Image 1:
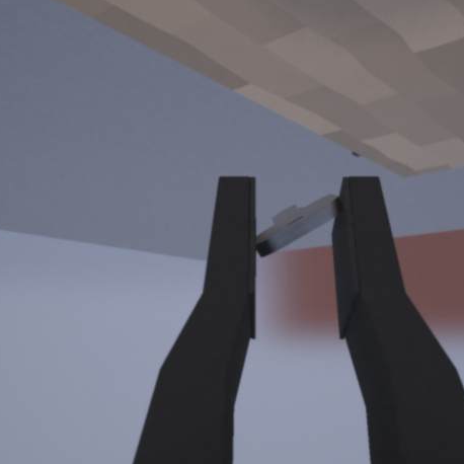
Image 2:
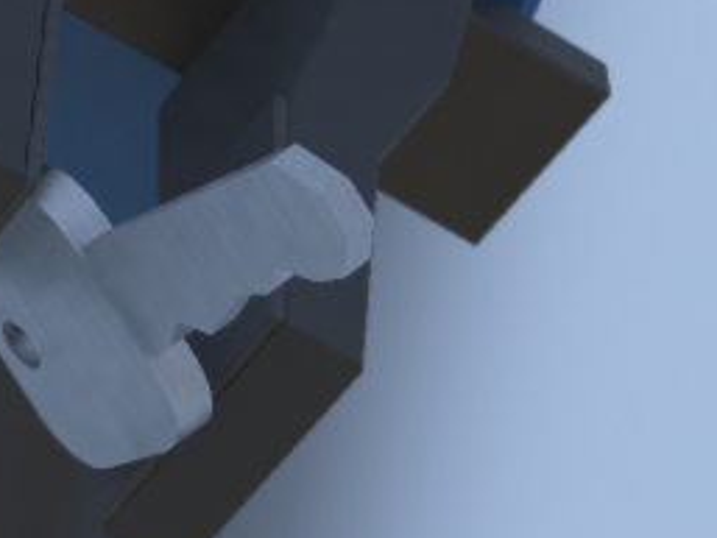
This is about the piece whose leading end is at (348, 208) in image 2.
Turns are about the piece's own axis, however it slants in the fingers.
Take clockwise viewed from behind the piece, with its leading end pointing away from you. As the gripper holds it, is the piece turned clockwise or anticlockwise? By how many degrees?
30° anticlockwise
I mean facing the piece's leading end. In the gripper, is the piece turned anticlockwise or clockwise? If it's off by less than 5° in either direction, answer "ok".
Clockwise
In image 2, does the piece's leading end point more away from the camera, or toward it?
Toward
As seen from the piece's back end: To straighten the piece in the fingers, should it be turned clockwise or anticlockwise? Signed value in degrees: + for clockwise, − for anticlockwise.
30
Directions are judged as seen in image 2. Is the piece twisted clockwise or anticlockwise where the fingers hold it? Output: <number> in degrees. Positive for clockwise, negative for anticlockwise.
30
